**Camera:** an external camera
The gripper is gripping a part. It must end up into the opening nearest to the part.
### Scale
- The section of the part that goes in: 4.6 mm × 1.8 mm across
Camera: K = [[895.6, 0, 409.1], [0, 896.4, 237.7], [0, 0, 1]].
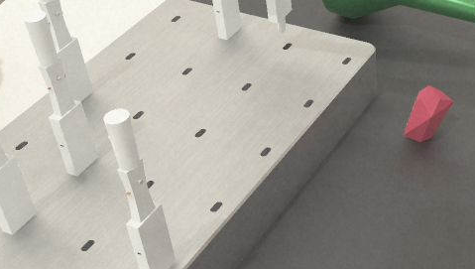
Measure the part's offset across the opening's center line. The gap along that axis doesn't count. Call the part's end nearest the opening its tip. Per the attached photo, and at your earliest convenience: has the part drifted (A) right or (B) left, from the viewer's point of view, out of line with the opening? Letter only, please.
B
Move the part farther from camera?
Yes
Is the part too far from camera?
No
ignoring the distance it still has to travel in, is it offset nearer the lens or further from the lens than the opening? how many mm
nearer the lens, 3.0 mm
